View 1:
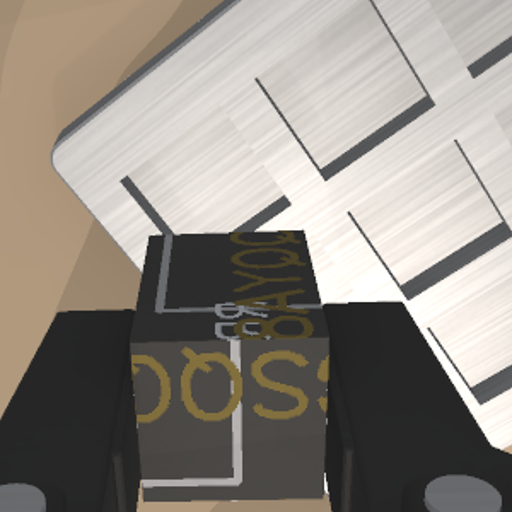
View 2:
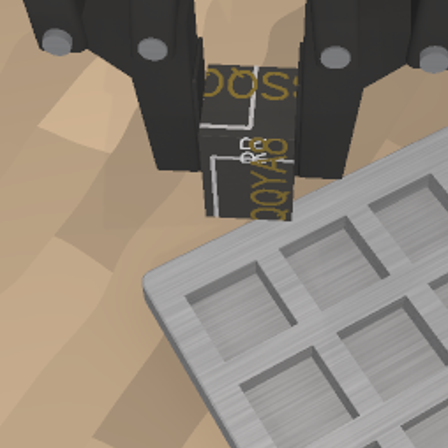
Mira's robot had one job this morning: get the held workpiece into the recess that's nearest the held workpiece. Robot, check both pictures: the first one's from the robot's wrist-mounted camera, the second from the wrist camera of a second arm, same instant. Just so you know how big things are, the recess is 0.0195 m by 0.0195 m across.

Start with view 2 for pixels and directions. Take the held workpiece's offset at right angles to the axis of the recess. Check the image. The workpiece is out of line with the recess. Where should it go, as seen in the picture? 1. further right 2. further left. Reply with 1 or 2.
2

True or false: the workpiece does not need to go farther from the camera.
True

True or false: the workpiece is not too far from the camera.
False

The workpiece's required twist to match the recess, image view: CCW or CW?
CCW
